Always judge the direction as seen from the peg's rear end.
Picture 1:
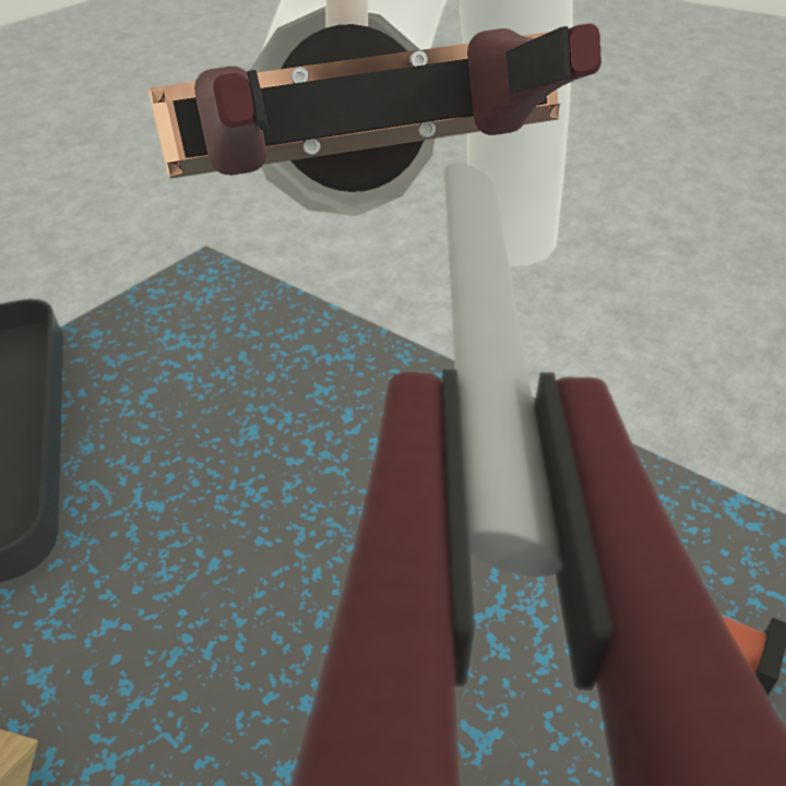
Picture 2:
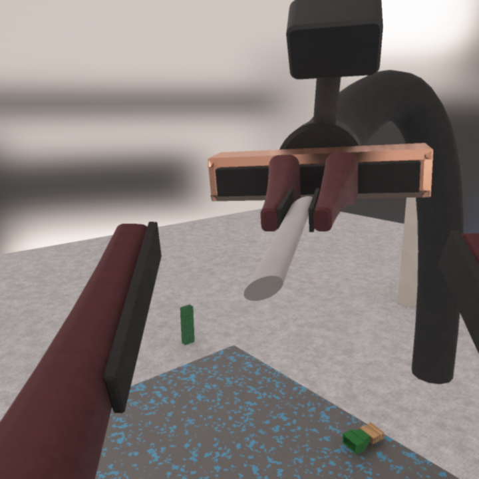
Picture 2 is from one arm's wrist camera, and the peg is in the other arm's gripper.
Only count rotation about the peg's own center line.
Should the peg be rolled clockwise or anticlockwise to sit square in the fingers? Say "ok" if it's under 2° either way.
anticlockwise

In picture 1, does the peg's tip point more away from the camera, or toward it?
away
